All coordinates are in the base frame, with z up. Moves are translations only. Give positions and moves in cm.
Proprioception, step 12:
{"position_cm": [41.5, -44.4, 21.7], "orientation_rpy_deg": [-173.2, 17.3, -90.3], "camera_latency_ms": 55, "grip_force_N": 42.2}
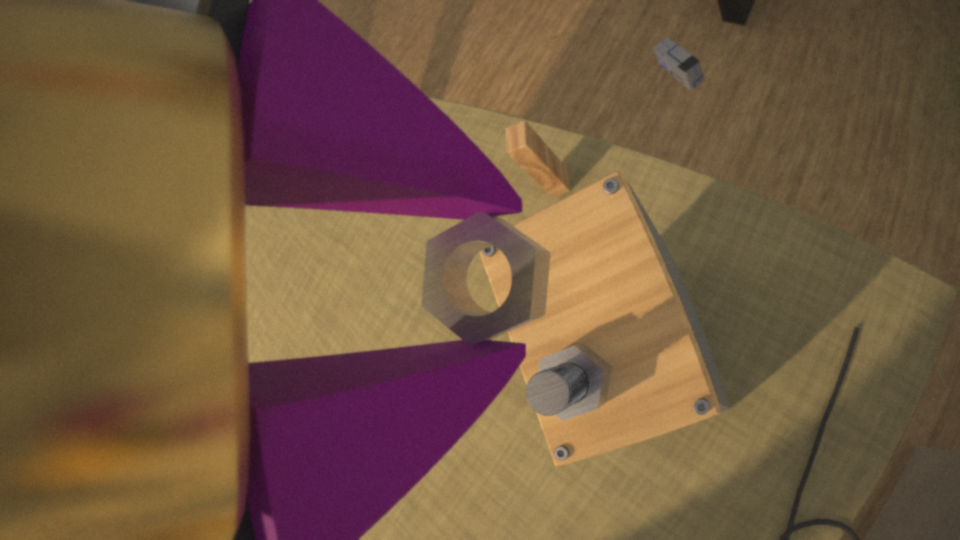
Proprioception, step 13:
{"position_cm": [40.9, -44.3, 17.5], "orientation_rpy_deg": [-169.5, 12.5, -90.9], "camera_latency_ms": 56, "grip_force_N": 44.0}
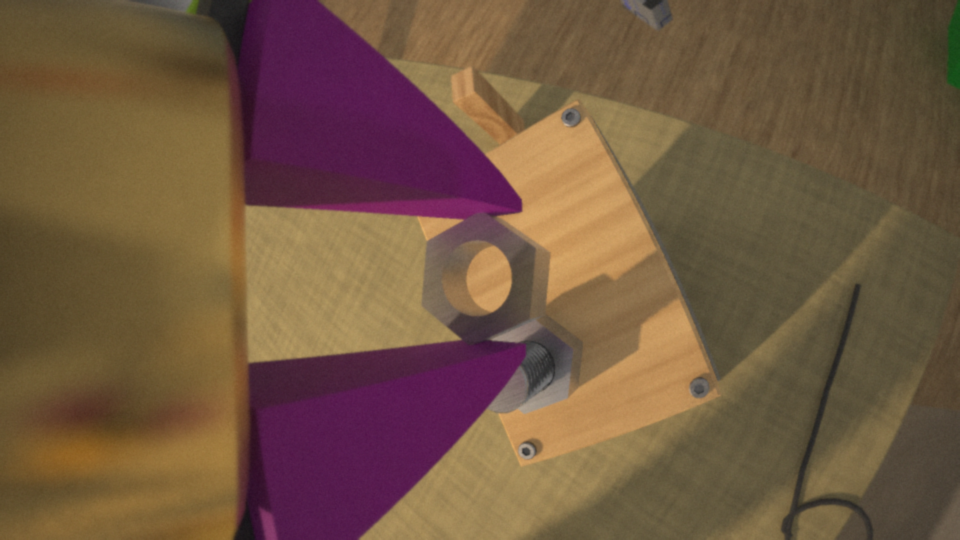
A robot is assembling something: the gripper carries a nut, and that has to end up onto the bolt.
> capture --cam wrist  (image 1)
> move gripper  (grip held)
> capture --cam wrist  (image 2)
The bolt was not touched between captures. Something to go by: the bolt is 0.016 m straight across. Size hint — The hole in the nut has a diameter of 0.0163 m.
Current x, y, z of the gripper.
[40.9, -44.3, 17.5]
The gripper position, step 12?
[41.5, -44.4, 21.7]
